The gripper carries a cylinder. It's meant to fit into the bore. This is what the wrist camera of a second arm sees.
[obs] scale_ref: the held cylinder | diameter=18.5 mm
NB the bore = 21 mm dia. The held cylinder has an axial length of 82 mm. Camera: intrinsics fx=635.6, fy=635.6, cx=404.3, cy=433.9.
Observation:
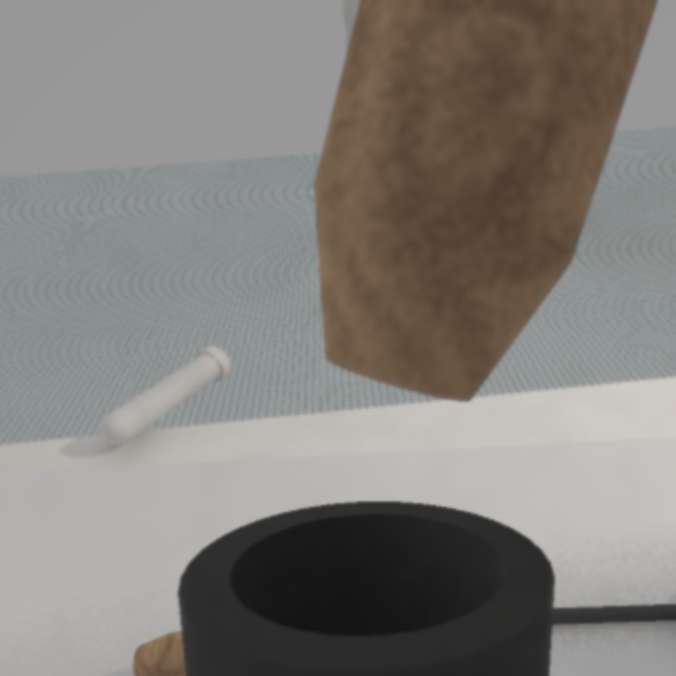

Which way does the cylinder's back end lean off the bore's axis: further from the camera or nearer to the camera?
Further

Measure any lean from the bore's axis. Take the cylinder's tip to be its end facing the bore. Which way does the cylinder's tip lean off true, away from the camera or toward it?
Toward

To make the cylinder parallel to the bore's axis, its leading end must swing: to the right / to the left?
Right

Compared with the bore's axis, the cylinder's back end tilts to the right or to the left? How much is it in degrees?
16.7° right

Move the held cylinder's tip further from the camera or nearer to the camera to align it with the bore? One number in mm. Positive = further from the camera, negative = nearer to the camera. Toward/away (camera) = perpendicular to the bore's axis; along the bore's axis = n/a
-0.4

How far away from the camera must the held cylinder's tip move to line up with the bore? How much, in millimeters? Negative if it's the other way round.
-0.4

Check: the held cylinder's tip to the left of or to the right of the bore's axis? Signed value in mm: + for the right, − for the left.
2.4
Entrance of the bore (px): [369, 562]
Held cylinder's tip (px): [398, 378]
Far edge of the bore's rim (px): [371, 514]
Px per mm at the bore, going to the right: 12.9
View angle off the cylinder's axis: 84.3°
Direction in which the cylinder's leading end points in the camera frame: [-0.28, 0.94, 0.18]
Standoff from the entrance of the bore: 14.3 mm
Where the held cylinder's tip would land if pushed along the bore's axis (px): [399, 559]
